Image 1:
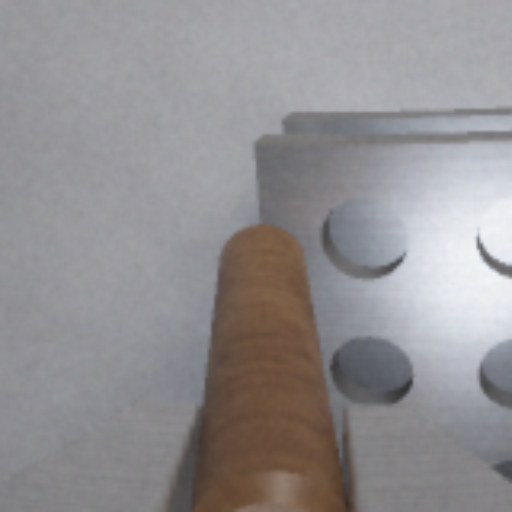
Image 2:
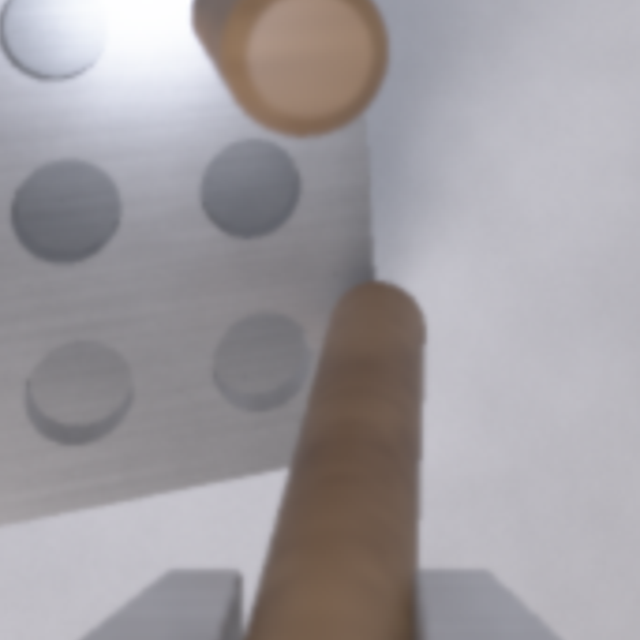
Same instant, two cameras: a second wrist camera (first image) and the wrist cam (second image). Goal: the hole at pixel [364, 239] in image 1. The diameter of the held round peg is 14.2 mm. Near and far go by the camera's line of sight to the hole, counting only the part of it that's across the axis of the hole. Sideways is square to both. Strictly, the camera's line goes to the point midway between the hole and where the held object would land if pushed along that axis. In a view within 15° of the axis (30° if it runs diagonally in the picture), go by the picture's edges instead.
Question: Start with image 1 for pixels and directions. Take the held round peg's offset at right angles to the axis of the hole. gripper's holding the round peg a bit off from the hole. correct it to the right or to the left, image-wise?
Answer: to the right
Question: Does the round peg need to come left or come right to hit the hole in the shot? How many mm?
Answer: Right, 12.0 mm
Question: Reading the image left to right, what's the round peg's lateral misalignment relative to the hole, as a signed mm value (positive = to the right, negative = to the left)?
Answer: -12.0 mm
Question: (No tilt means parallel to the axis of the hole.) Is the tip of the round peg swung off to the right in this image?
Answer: No.
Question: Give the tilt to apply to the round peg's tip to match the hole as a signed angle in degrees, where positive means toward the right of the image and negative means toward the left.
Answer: +13°
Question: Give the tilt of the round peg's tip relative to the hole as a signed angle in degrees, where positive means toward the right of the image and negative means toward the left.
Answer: -13°
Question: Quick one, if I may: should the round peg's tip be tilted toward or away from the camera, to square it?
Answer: Toward
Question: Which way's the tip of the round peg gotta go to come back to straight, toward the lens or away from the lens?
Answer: Toward
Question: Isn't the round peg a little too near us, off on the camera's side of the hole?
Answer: No
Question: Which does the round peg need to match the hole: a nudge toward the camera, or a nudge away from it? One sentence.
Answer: It needs a nudge toward the camera.
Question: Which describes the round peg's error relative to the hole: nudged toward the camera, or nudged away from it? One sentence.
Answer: It's nudged away from the camera.
